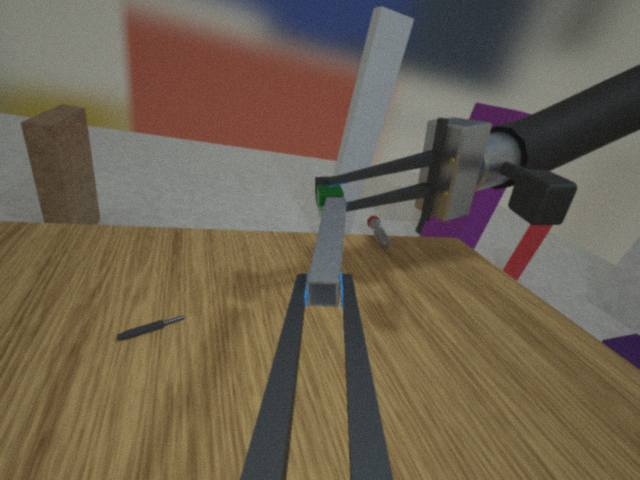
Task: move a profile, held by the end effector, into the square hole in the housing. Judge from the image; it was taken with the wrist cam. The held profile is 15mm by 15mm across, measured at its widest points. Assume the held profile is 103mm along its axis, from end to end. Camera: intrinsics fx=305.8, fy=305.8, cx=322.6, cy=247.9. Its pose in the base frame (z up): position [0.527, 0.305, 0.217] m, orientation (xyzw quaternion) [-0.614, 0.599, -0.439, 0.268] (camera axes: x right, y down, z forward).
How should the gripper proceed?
Swing the profile's tail end 11° right and 4° away from the camera, pivoting on its tip. Shift the profile 3.0 mm left and 4.7 mm away from the camera. Then push it straight in.

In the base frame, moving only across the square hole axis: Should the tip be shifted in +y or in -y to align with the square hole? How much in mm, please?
+y, 0.1 mm

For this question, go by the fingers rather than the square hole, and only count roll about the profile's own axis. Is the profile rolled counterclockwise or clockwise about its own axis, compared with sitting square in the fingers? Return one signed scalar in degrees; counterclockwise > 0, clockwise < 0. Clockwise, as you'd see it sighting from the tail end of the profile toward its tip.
0

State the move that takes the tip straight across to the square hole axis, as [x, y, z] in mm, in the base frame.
[0.1, 0.1, -5.6]

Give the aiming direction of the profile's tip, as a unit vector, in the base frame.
[0.98, -0.19, 0.06]
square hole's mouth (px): x=331, y=205
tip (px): x=335, y=206
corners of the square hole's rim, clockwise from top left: x=321, y=196, x=341, y=196, x=340, y=213, x=322, y=214
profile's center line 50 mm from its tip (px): x=331, y=239
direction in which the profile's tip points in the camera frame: [0.10, -0.51, 0.85]
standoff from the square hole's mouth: 15.4 mm
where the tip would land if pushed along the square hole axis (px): x=333, y=199
